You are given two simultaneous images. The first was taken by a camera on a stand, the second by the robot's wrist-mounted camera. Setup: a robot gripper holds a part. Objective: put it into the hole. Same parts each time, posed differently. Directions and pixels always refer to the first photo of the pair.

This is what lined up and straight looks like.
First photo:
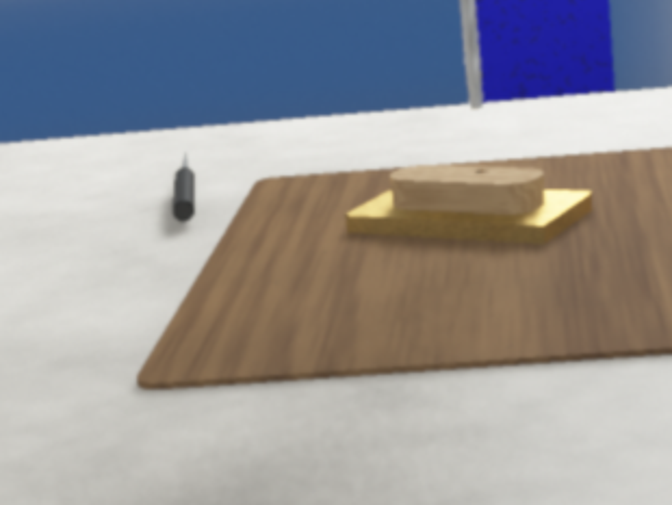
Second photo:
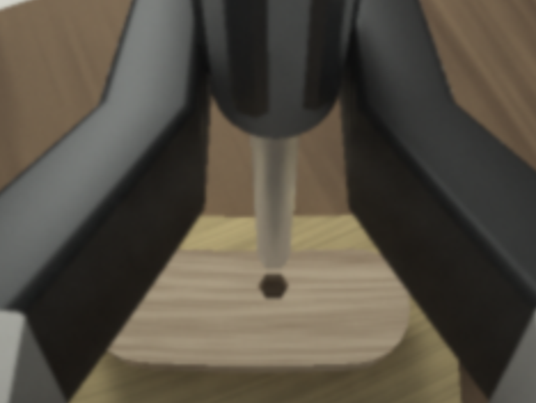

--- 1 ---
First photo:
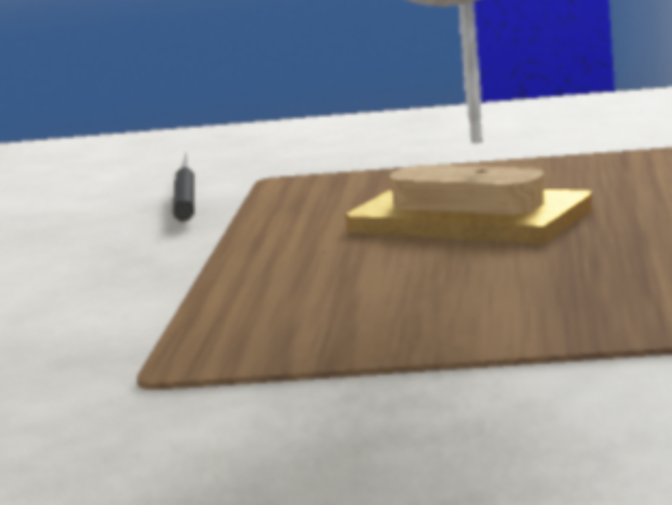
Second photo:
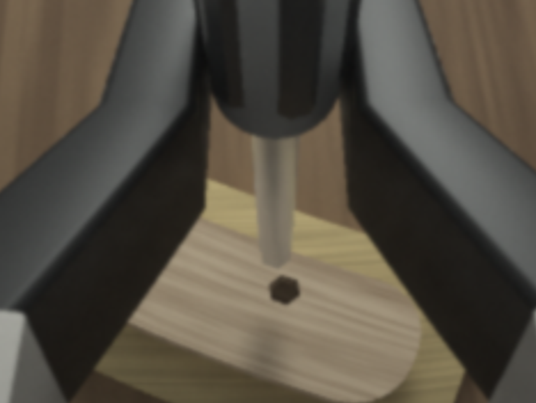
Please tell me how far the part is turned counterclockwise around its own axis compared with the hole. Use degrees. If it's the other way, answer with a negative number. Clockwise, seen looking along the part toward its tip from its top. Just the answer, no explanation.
1
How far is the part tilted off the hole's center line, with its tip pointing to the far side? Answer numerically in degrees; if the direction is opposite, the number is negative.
-1
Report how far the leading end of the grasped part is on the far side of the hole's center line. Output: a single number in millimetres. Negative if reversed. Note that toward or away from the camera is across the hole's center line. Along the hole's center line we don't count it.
5.0
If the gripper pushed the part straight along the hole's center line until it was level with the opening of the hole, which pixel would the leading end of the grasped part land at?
(478,168)
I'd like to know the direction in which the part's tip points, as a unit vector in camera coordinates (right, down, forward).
[0.08, 0.97, 0.23]

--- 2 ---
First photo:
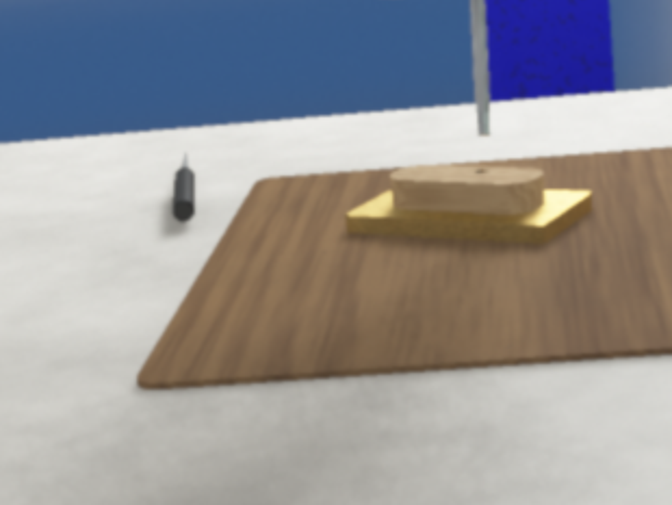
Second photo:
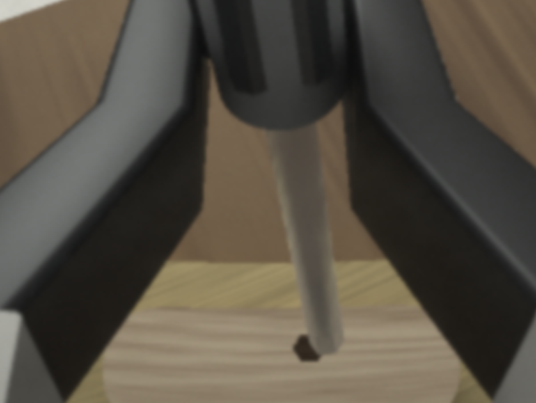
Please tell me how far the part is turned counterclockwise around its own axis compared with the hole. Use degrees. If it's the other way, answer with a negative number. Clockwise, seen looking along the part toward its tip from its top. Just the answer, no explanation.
0
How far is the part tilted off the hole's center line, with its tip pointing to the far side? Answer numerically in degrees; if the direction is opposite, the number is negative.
-17
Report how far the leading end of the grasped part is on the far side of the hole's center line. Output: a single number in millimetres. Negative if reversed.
-1.4
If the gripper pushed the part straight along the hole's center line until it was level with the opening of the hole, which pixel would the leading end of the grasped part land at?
(487,171)
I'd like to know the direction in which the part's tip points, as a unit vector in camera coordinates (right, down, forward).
[0.05, 1.00, -0.04]

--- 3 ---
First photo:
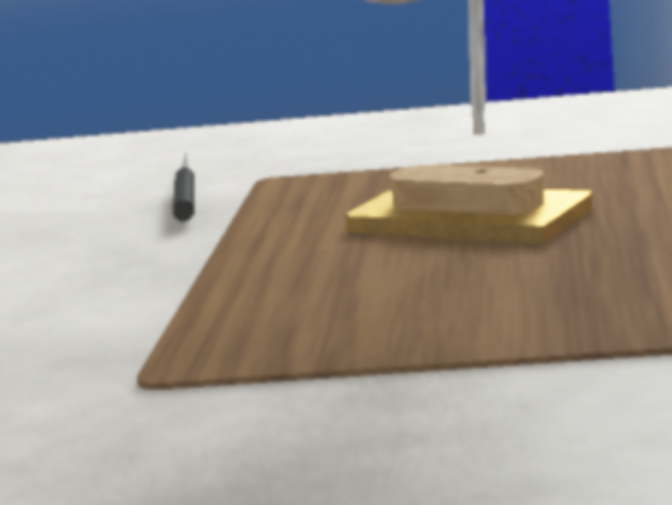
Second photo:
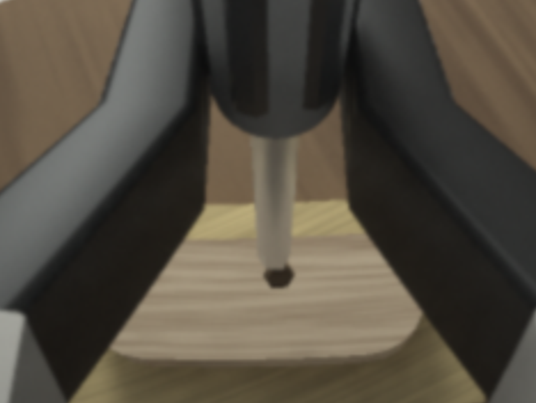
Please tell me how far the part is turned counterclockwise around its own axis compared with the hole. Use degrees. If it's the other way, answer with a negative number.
-1
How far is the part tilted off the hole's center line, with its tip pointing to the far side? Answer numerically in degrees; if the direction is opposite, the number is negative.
2
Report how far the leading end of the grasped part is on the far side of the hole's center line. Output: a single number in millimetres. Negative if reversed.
0.0
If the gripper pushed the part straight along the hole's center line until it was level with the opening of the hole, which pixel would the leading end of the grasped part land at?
(482,171)
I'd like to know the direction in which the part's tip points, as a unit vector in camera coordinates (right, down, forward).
[0.03, 0.96, 0.29]
